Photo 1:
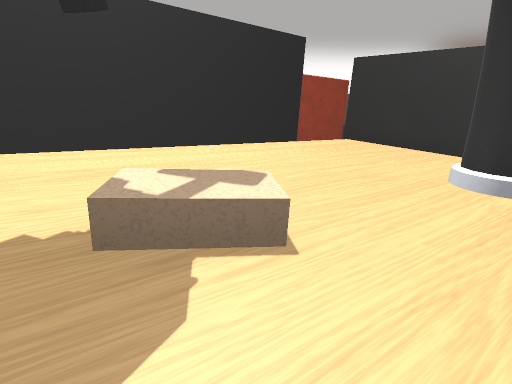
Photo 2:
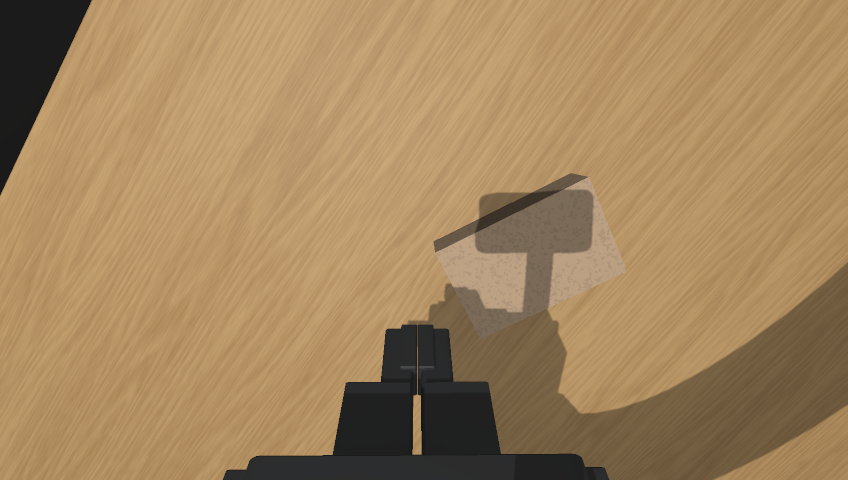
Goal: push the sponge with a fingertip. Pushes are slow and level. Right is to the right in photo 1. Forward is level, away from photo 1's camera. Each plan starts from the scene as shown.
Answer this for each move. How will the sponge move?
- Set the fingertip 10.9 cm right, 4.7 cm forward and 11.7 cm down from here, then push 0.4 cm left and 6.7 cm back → It slides, and turns clockwise by about 35° (seen from above).
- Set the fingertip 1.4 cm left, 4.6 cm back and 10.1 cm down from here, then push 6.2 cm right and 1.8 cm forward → It slides along with almost no turn.
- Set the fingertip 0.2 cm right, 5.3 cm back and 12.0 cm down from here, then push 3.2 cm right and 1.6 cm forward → It slides along with almost no turn.
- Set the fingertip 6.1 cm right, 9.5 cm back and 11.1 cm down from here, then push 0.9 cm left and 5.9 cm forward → It slides, and turns clockwise by about 20° (seen from above).
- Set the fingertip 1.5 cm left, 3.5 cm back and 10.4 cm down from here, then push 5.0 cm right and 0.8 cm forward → It slides along with almost no turn.
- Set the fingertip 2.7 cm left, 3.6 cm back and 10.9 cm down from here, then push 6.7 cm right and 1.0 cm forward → It slides along with almost no turn.
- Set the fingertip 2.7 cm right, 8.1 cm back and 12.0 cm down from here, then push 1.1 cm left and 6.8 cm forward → It slides, and turns clockwise by about 40° (seen from above).
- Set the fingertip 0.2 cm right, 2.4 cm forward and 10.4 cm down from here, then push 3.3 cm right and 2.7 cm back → It slides, and turns counterclockwise by about 15° (seen from above).
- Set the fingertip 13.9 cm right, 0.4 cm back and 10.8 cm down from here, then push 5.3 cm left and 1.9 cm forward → It slides, and turns counterclockwise by about 30° (seen from above).
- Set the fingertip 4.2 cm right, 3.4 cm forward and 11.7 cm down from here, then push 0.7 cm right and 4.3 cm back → It slides, and turns counterclockwise by about 20° (seen from above).
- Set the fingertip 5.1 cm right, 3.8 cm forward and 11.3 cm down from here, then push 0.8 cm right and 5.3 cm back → It slides, and turns counterclockwise by about 10° (seen from above).
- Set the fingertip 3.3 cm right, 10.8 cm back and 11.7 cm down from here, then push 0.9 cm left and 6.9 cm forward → It slides, and turns clockwise by about 20° (seen from above).
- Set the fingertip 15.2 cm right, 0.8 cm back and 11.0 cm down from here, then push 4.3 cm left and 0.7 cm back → It slides along with almost no turn.
